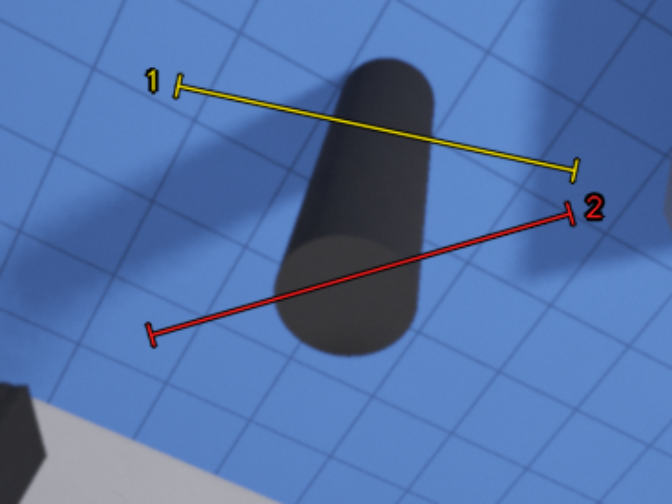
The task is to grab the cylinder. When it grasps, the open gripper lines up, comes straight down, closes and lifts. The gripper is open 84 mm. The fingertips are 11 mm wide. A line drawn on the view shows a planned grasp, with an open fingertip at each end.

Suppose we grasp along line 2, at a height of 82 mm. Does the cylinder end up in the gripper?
Yes
